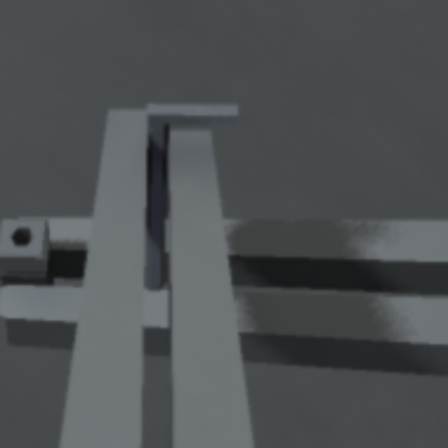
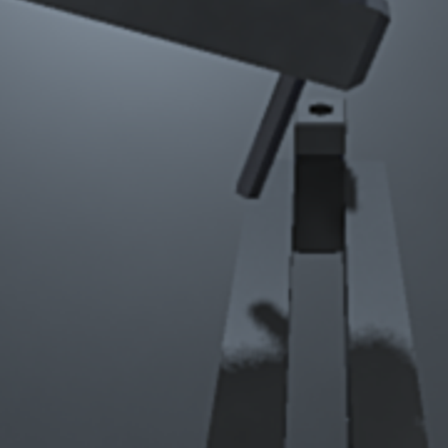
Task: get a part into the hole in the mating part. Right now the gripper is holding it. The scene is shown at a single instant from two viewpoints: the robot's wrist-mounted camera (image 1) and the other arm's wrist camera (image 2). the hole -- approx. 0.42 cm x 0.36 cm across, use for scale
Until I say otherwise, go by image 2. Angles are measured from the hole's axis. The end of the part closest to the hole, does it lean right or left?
It leans left.
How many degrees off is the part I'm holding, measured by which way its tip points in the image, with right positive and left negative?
-19°
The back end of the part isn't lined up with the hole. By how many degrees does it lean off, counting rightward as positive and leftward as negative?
+19°
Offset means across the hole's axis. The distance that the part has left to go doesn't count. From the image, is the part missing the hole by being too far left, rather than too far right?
Yes
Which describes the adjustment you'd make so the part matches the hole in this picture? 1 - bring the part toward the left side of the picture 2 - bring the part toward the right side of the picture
2
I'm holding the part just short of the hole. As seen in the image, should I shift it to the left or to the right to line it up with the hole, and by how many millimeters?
To the right, 9.8 mm
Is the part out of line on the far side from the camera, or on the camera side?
On the camera side, 22.9 mm.
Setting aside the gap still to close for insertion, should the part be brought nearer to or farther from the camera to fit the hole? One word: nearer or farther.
farther
